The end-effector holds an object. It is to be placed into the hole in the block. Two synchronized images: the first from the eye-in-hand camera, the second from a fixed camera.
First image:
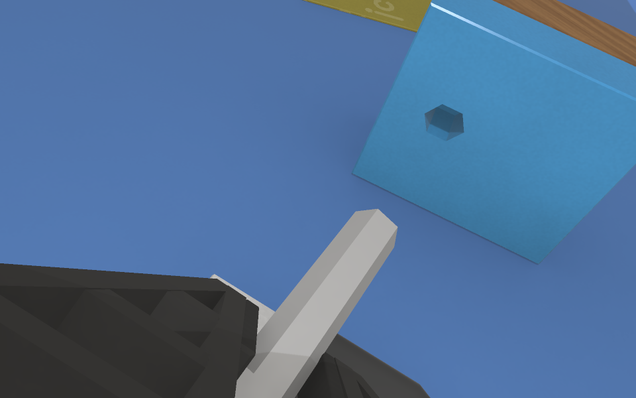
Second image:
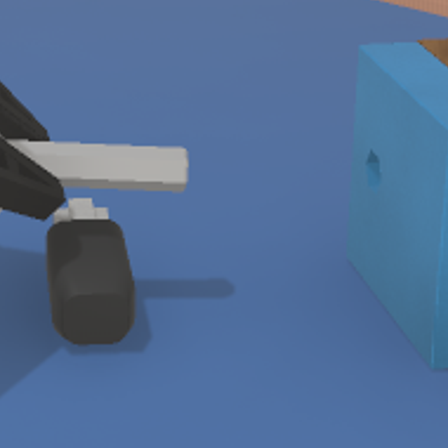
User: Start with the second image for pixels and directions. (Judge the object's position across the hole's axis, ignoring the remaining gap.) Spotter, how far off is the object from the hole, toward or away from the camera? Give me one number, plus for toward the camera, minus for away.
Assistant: -4.1 mm
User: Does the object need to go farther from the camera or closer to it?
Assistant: Closer to the camera, by 4.1 mm.
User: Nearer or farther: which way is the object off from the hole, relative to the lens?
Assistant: Farther
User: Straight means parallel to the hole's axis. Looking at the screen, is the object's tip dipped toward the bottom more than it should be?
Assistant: Yes
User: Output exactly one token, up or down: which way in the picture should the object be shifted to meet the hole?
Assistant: down
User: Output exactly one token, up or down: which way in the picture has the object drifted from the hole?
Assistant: up
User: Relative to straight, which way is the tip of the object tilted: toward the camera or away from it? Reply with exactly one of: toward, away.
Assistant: toward
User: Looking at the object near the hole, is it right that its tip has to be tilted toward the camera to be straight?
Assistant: No
